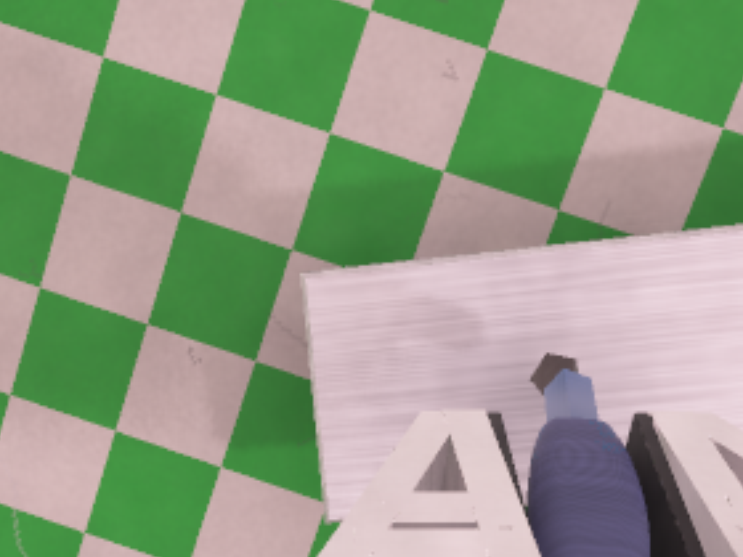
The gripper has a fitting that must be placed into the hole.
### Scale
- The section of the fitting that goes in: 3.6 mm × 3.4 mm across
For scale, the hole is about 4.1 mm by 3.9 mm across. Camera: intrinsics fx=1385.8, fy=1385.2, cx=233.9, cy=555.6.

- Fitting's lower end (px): [568, 390]
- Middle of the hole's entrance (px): [556, 376]
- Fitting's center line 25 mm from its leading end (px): [587, 527]
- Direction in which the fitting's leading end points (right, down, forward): [0.17, -0.44, 0.88]
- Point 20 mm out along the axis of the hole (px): [587, 418]
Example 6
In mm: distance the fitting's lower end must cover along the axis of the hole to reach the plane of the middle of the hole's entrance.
Hard to tell when looking along the axis: about 4 to 16 mm. A look from the side would settle it.
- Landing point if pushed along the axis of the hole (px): [558, 376]
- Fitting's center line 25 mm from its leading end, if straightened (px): [616, 453]
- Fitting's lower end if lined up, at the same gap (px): [566, 391]
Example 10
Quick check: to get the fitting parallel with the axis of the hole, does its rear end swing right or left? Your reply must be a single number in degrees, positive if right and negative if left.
3
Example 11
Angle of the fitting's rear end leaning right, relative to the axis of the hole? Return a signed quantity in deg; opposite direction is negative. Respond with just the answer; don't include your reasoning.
-3
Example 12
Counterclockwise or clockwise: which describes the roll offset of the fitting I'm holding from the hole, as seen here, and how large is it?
Clockwise, 9°.
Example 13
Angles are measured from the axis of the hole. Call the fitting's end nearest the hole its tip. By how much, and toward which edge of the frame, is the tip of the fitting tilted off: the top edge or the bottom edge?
11° toward the top edge
